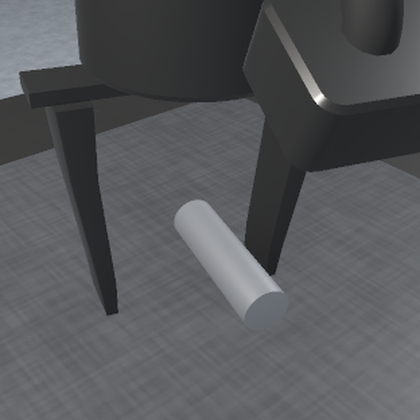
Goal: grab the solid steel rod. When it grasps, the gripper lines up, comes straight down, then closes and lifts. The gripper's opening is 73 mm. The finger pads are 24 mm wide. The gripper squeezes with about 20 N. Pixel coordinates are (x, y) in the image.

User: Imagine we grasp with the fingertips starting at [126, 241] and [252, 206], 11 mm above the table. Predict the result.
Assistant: It's held firmly, and lifts cleanly.
